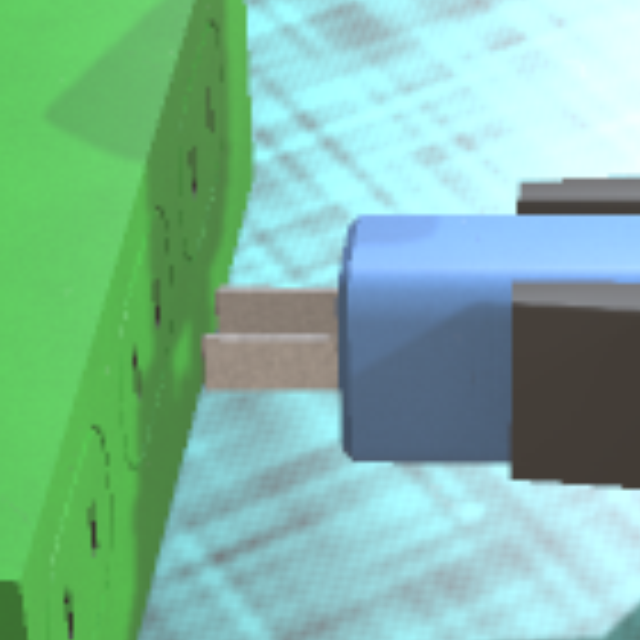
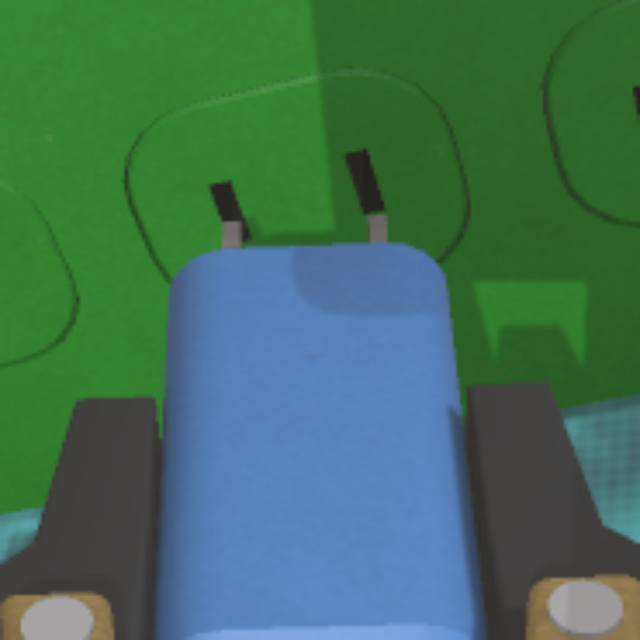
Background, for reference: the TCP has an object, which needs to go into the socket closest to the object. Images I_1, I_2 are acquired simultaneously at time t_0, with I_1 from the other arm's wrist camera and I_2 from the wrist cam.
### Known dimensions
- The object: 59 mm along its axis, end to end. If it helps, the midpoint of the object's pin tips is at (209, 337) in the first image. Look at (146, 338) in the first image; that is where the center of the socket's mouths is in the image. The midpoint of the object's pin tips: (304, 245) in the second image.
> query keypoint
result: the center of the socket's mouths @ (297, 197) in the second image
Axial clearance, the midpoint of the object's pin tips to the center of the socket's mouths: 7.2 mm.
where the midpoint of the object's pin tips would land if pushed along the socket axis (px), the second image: (307, 195)
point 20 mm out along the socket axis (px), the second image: (290, 343)
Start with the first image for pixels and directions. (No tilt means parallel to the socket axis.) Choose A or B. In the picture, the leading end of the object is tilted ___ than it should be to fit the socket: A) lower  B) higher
A
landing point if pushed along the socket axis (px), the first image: (148, 333)
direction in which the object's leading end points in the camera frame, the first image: [-0.99, -0.01, 0.12]
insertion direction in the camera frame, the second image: [0.06, -0.74, 0.67]
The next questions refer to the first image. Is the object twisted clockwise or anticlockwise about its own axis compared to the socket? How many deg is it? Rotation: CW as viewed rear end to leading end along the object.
clockwise, 14.6°
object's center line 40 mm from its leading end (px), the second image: (316, 564)
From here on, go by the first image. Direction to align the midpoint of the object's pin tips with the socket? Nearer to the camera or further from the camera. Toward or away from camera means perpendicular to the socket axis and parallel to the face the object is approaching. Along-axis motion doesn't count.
nearer
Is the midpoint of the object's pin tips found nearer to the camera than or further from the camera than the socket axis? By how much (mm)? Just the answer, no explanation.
further, 1 mm
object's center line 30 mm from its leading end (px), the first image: (472, 339)
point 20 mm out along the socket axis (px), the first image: (319, 349)
